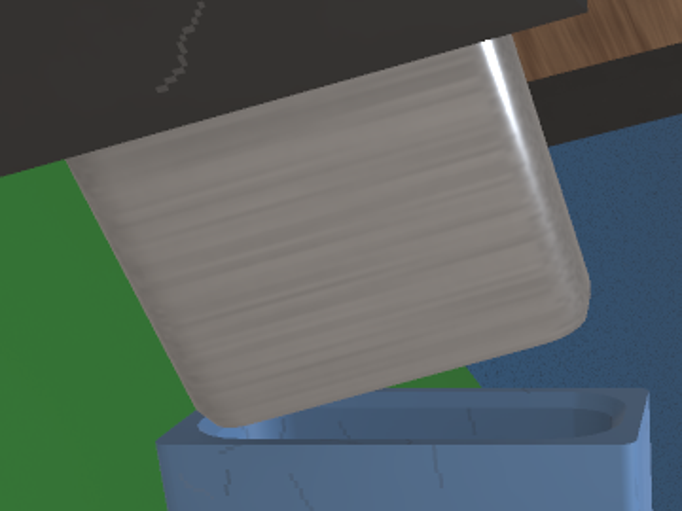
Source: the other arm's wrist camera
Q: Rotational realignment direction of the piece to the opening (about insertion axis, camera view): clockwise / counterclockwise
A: clockwise
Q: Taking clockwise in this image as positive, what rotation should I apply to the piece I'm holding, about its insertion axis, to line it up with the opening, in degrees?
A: +6°
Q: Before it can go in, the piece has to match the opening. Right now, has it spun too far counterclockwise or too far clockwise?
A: counterclockwise
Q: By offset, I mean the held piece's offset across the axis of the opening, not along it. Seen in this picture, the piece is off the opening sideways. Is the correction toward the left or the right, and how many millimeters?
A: Toward the right, 0.6 mm
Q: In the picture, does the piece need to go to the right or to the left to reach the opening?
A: It needs to go to the right.
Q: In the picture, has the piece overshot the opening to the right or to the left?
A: It has overshot to the left.
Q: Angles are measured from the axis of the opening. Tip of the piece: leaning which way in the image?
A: Right
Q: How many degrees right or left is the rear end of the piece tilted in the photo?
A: 16° left.
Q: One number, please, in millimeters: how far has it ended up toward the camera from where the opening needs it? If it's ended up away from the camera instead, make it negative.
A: +5.1 mm
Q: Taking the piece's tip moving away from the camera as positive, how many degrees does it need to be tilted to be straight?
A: -8°
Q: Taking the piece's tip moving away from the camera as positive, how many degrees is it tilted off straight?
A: 8°
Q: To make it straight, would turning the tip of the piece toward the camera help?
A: Yes
